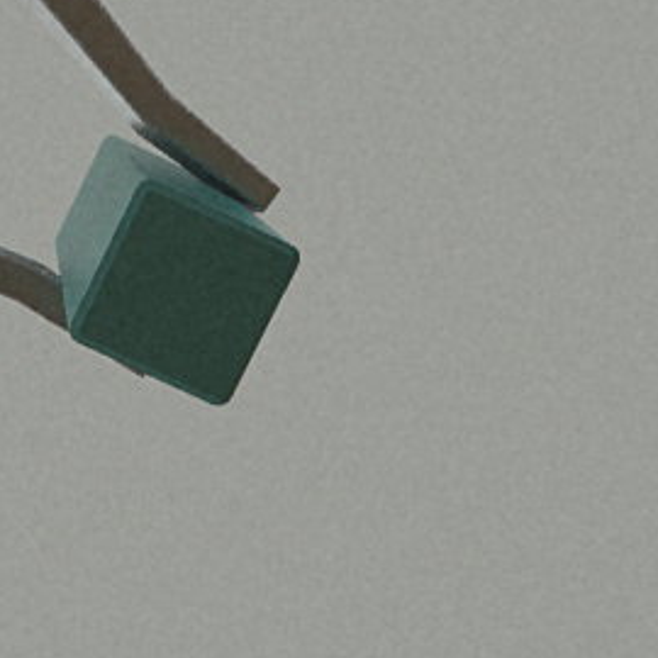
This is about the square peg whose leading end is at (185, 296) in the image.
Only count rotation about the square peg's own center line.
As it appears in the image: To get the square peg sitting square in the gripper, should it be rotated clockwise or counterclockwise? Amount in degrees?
11.1 deg clockwise
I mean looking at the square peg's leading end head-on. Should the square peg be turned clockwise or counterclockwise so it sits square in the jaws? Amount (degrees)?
11.1 deg clockwise
